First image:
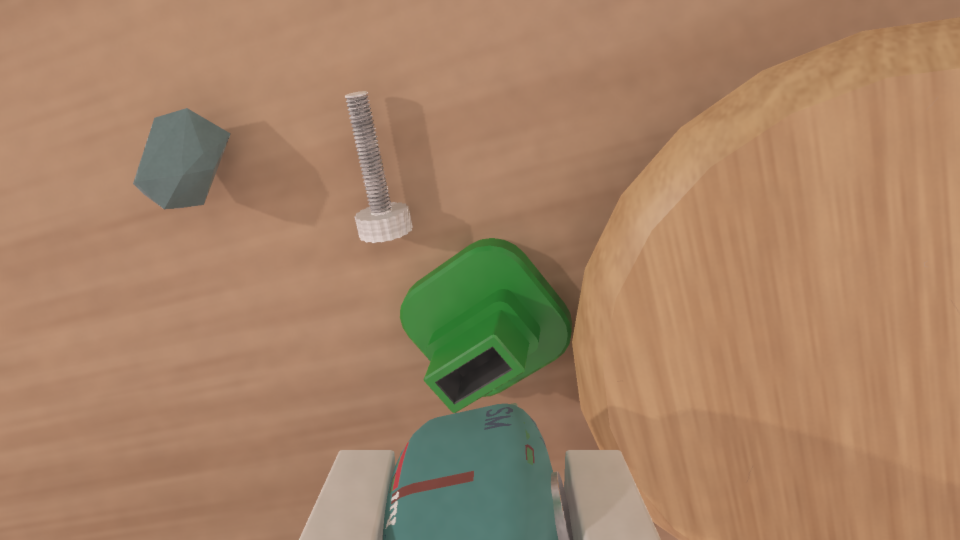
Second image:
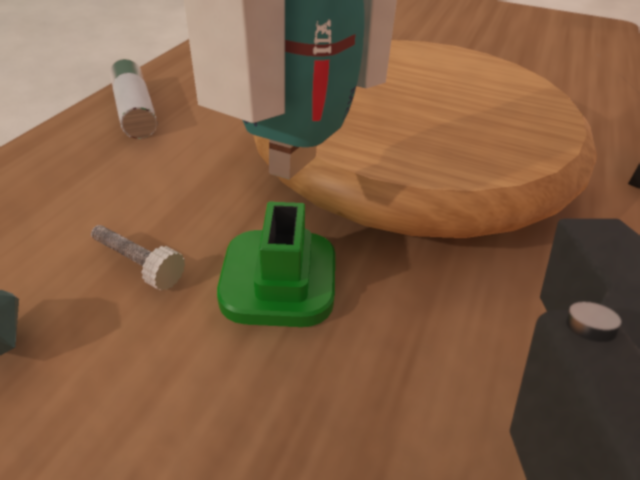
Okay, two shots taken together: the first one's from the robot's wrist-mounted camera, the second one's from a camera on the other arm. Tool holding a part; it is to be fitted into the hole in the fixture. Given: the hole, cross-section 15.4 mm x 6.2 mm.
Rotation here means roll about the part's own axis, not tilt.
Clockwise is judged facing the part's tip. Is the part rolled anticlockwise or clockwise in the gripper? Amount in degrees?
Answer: 15° clockwise
